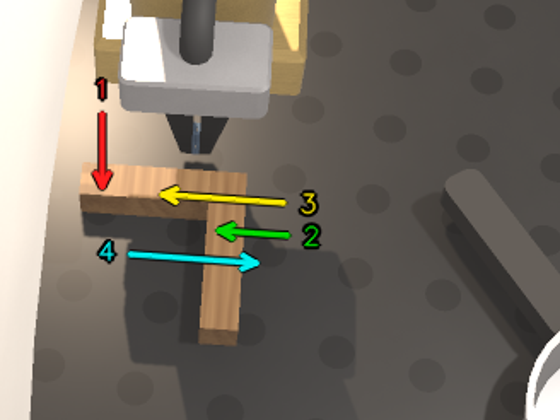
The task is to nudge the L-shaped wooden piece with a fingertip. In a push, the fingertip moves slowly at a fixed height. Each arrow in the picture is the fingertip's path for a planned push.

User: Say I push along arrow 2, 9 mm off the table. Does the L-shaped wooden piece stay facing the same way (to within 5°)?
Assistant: Yes
